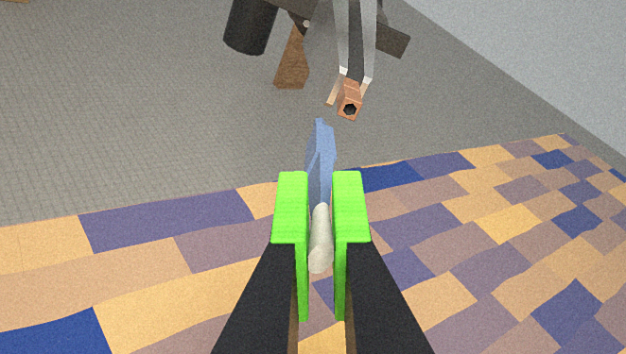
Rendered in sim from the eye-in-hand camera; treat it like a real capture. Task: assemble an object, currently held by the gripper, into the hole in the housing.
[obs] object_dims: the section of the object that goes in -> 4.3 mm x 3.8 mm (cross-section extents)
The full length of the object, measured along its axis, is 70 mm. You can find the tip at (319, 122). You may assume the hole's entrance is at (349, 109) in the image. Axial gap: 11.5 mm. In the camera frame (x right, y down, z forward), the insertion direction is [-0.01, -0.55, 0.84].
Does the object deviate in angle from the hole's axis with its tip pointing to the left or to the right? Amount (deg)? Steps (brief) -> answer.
Tip at (319, 122)
50 mm back along its center line: (320, 206)
If it were straight, that would be at (318, 206)
The difference has a component of 2.1 px to the right
At about 3.93 px/mm, that's 2.1 / 3.93 = 0.5 mm
Its tail end leans asin(0.5 / 50) = 1° that way, so its tip points to the left
Final answer: 1 degree left
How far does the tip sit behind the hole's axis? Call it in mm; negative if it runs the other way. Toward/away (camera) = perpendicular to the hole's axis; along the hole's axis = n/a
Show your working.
Tip at (319, 122), hole at (349, 109)
Gap along the axis ≈ 11.5 mm
Pushed straight in, it lands at (319, 109)
Its miss has a component of 2.3 px toward the viewer
Scale that way ≈ 2.53 px/mm
Offset = 2.3 / 2.53 = 0.9 mm
Final answer: -0.9
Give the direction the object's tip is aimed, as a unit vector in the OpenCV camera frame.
[-0.02, -0.55, 0.84]
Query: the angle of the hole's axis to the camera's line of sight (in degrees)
24
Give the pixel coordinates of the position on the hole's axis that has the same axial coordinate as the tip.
(351, 123)
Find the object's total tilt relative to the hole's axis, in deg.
1
